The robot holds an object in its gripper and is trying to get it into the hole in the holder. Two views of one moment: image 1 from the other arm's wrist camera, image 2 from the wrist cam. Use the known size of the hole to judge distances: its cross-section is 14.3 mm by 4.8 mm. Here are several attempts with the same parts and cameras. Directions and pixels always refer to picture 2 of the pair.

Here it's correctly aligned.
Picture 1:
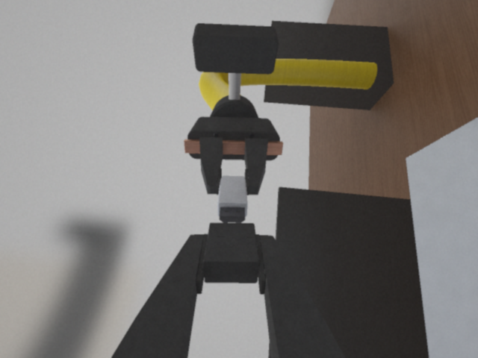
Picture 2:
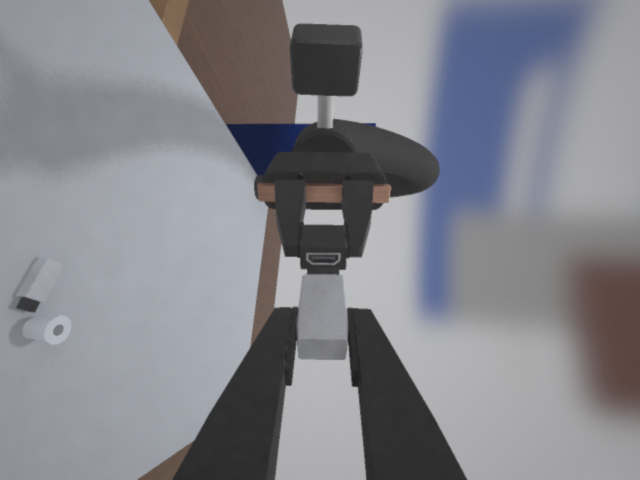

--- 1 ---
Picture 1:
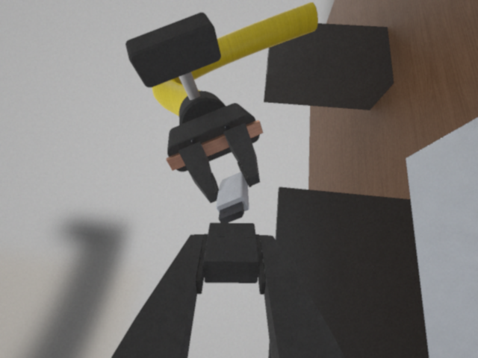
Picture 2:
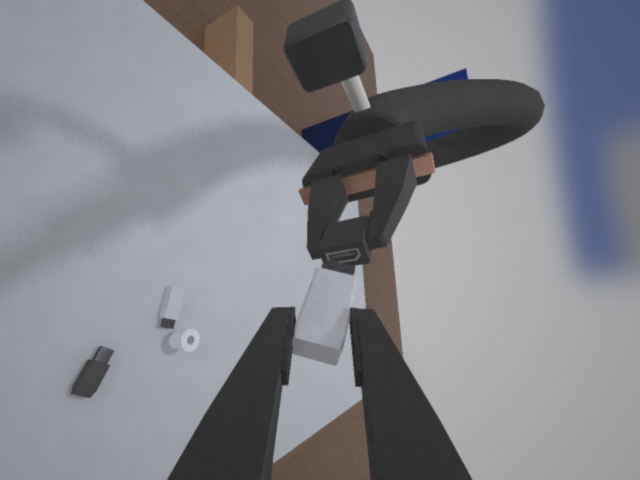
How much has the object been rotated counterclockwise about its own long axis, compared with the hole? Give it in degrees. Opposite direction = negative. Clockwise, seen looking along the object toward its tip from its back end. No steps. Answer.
-27

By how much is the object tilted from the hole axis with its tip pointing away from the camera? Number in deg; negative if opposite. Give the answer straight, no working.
-2

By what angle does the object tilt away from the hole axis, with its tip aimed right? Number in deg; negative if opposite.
0

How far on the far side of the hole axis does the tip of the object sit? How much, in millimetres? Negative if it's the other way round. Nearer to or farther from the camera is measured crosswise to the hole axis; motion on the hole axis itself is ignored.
-1.7

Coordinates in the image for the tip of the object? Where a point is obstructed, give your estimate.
(339,266)

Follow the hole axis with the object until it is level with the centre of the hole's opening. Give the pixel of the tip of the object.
(342,253)

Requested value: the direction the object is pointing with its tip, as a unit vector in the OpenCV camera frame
[0.23, -0.57, 0.79]

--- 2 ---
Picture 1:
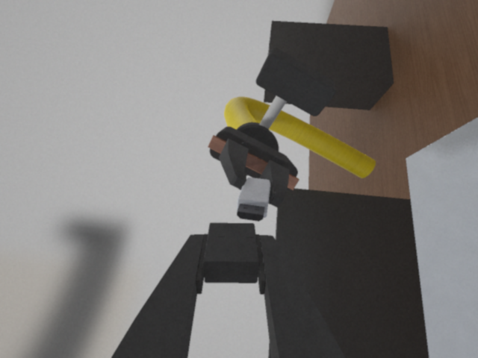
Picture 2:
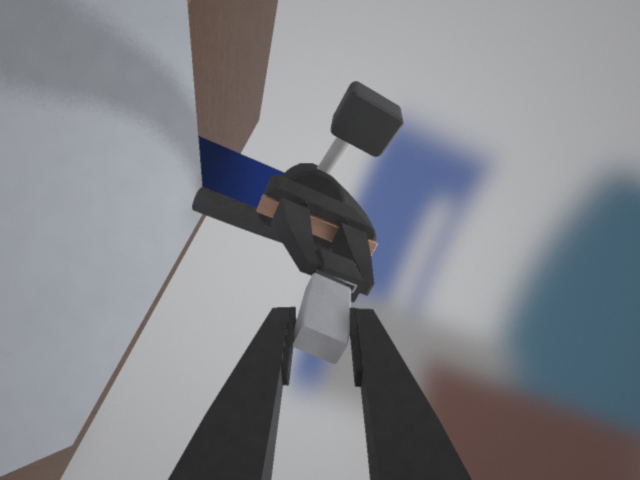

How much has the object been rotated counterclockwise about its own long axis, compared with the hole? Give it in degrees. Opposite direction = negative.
+1

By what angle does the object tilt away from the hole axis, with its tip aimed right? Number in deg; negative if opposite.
+12

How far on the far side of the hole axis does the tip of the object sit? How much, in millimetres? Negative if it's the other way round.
-9.4

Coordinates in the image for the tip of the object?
(329,279)

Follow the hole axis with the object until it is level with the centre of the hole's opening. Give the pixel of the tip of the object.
(326,271)

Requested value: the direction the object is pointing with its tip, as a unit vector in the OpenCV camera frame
[0.10, -0.36, 0.93]

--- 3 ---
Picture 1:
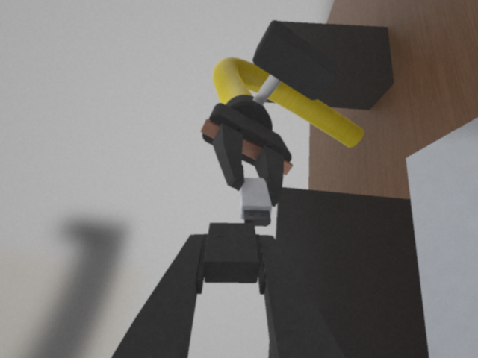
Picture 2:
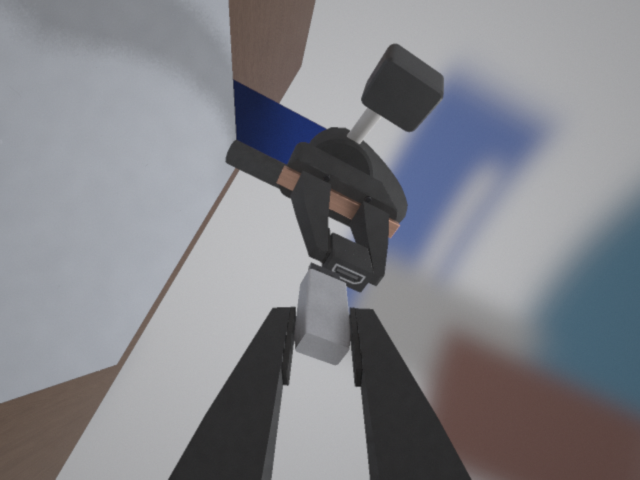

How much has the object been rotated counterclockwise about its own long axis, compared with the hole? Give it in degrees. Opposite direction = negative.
+1

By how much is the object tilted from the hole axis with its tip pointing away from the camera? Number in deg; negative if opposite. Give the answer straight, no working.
0

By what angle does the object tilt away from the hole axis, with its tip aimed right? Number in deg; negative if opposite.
0

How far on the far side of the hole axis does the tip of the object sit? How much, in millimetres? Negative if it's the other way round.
-7.5

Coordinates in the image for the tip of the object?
(323,271)

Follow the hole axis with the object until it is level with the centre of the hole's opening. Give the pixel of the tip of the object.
(323,262)

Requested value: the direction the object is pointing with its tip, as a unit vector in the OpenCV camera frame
[0.02, -0.48, 0.88]
